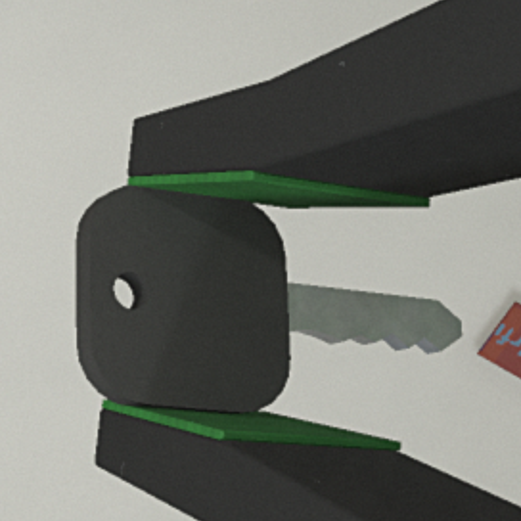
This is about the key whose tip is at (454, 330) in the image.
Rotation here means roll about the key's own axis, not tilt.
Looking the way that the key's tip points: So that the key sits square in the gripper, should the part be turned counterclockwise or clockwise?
clockwise
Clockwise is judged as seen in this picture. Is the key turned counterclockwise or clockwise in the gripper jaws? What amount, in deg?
14° counterclockwise
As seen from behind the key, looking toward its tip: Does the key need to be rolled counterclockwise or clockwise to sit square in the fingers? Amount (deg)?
14° clockwise
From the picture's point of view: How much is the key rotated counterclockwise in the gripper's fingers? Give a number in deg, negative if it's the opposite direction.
+14
